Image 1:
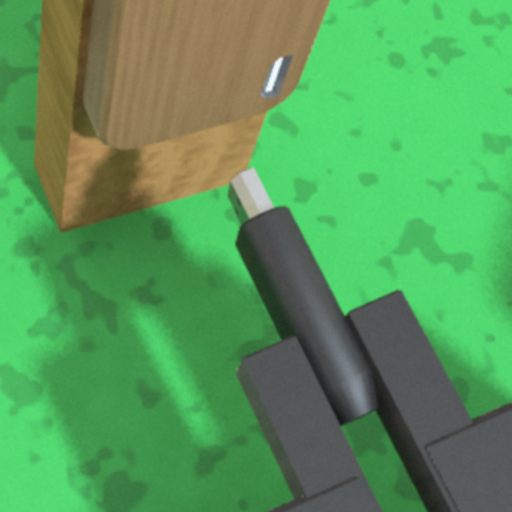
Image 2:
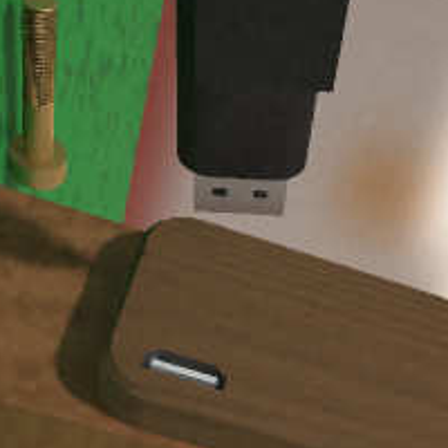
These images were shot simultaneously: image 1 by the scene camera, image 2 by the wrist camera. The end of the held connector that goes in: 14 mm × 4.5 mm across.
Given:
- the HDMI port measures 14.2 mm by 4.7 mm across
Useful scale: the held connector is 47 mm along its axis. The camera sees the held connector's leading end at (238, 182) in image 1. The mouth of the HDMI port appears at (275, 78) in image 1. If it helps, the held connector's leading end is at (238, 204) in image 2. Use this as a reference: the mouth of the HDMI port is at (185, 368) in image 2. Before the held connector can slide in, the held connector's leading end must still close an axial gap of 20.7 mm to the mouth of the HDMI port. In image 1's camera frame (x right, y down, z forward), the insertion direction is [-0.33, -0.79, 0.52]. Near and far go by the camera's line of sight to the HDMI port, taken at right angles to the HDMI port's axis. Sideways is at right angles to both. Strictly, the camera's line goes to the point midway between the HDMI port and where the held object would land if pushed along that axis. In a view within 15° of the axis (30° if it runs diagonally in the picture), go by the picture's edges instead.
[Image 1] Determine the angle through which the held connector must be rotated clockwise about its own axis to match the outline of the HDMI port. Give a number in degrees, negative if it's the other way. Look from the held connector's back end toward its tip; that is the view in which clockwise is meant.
11
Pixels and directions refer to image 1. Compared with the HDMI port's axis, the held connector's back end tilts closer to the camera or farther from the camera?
Farther
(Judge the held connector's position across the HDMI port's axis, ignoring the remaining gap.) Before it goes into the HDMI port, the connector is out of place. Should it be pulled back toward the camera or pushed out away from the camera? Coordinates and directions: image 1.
Pushed out
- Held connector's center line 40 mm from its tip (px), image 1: (338, 381)
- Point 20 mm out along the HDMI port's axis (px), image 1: (319, 158)
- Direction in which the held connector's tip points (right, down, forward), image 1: [-0.38, -0.85, 0.37]
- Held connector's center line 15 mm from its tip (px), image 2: (244, 122)
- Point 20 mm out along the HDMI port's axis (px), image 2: (209, 283)
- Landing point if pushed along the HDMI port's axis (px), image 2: (211, 295)
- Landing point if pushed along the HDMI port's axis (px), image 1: (196, 96)
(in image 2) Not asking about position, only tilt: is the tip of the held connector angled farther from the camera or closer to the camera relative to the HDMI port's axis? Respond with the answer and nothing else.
Farther
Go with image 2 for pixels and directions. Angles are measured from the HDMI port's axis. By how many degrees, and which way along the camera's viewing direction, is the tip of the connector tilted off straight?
4° away from the camera
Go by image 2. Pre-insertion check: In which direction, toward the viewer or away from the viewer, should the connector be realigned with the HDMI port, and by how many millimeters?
Toward the viewer, 17.8 mm
